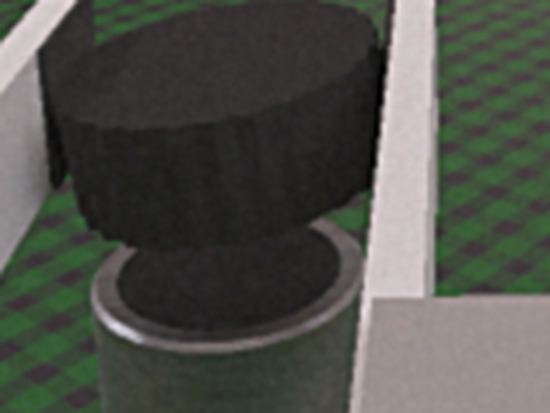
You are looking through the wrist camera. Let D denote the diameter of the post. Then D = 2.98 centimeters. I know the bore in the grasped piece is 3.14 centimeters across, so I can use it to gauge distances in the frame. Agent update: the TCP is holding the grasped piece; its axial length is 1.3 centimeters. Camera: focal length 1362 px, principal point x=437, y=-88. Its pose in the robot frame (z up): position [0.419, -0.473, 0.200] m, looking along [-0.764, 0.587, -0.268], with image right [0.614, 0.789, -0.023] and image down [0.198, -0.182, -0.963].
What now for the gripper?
Swing the grasped piece's top 7° to the right, pivoting on its leading end. Shift the grasped piece 2 mm to the left and 3 mm toward the viewer. Then guide it straight on.

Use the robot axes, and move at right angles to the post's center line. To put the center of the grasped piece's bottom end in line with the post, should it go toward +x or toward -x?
+x

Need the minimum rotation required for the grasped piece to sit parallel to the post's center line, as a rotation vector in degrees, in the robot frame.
[-6, 4, 0]

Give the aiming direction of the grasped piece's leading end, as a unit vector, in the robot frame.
[0.07, 0.10, -0.99]

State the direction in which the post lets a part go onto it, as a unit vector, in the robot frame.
[0.00, 0.00, -1.00]

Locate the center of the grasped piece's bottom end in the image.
x=239, y=168

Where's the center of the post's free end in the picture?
x=230, y=268

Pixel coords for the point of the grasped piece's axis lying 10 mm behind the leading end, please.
x=222, y=84

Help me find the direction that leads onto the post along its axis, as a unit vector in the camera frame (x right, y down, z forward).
[0.02, 0.96, 0.27]

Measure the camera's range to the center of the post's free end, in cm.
15.6 cm

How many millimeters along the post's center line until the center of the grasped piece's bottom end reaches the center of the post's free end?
10 mm

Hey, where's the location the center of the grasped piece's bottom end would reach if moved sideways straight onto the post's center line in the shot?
x=223, y=181

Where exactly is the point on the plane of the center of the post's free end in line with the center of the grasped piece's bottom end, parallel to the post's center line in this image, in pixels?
x=245, y=253

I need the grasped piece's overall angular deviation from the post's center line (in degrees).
7°
